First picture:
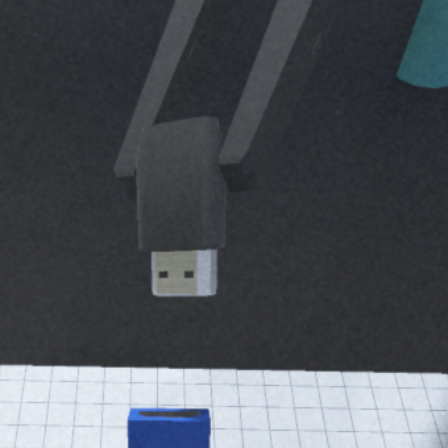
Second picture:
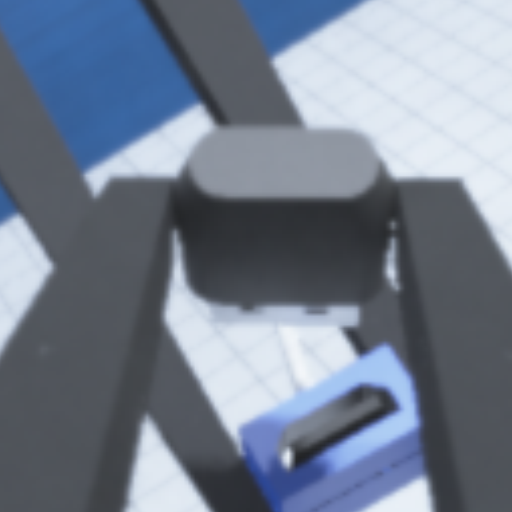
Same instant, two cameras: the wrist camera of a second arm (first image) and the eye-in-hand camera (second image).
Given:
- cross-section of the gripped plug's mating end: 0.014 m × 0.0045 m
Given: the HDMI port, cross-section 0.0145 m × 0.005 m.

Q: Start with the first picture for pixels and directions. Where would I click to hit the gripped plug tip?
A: (181, 294)
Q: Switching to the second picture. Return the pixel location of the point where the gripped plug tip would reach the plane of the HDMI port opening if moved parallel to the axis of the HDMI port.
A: (294, 396)
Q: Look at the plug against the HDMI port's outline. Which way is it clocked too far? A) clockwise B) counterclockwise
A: A
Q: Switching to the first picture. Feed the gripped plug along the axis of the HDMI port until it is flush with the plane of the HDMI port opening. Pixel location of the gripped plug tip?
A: (179, 420)
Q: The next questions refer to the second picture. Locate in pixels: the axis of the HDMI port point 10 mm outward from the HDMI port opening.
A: (333, 393)
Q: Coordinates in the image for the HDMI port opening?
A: (334, 422)
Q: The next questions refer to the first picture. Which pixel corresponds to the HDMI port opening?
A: (169, 414)
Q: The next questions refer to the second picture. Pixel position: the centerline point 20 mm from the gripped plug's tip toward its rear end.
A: (284, 220)
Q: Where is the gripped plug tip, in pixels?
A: (284, 304)
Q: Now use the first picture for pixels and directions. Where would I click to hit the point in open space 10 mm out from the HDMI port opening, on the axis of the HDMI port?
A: (169, 372)
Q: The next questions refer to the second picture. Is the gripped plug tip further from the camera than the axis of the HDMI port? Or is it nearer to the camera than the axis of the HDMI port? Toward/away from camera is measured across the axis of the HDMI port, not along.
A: Further
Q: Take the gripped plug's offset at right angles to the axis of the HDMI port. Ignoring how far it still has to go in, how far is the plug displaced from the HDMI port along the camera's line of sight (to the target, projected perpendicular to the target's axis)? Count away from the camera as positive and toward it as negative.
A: +3.3 mm
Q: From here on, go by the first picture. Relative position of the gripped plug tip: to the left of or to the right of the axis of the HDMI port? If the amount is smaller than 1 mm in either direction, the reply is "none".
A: Right
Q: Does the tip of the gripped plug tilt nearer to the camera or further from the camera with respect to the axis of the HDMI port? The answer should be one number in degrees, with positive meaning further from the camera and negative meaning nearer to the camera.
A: -1
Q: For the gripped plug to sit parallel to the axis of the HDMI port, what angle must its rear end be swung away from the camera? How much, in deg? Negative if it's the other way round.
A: -1
